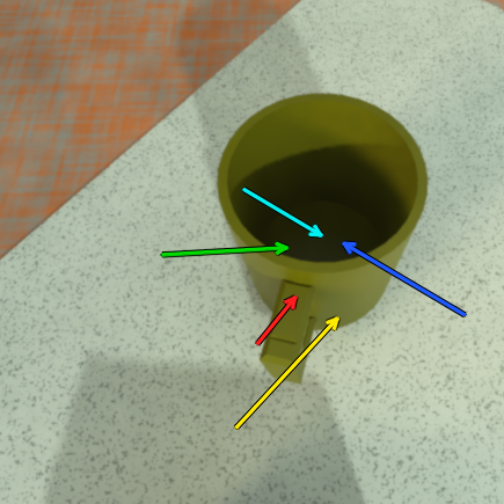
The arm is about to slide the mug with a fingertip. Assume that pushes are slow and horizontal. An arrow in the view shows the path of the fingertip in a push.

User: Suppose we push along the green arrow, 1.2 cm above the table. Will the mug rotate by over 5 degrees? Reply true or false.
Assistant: true
